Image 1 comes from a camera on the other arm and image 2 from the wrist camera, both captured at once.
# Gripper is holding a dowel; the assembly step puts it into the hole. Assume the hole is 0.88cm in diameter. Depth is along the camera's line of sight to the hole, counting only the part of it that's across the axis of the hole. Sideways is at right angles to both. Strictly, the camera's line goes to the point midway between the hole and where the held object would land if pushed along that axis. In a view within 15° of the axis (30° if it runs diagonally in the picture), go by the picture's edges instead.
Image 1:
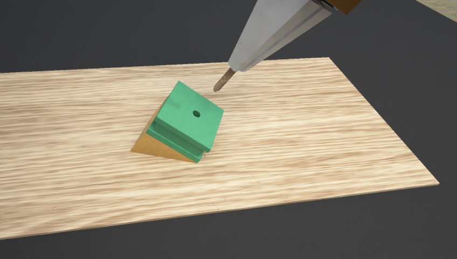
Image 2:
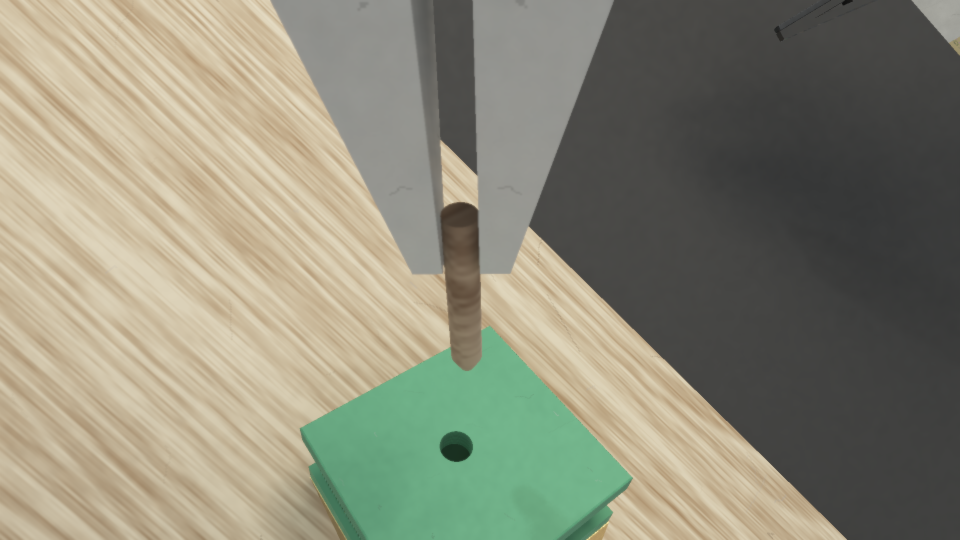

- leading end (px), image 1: (214, 90)
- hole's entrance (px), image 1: (196, 113)
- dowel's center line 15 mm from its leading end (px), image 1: (224, 80)
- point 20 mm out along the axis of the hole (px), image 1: (206, 101)
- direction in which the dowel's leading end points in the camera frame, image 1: [-0.60, 0.57, 0.56]
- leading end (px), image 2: (467, 365)
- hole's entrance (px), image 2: (456, 446)
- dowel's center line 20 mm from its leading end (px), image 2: (464, 304)
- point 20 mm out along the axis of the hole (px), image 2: (461, 404)
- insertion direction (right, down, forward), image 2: [-0.08, 0.71, 0.70]
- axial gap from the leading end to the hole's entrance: 36.6 mm
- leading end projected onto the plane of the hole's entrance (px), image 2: (456, 448)
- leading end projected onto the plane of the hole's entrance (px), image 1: (196, 113)
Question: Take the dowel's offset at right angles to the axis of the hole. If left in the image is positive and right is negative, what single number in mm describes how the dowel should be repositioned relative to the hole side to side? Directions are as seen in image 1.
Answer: -0.6 mm
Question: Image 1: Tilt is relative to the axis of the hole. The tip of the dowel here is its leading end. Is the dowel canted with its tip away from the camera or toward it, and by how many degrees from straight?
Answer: Tip toward the camera, 5°
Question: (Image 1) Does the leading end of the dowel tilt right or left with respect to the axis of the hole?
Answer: left
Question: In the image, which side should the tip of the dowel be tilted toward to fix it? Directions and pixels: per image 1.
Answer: Right
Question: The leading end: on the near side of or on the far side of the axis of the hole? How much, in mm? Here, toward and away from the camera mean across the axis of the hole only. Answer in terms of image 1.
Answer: 0.2 mm to the far side
